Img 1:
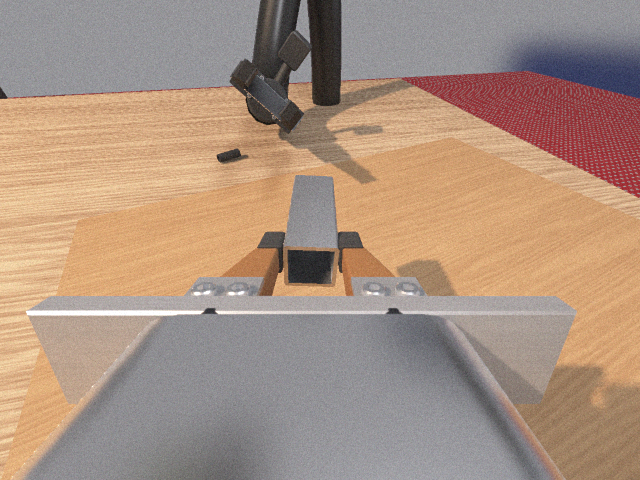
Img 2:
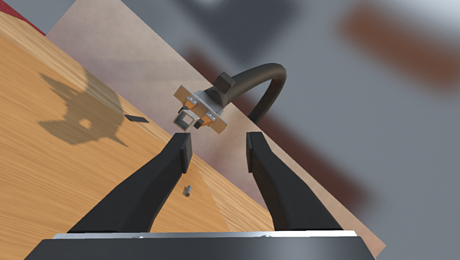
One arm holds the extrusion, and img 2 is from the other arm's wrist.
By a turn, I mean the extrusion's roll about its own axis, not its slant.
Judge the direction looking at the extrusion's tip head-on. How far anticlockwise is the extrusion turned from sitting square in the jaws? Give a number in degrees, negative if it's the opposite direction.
3
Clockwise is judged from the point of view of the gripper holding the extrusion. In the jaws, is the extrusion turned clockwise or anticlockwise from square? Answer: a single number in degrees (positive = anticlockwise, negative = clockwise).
-3
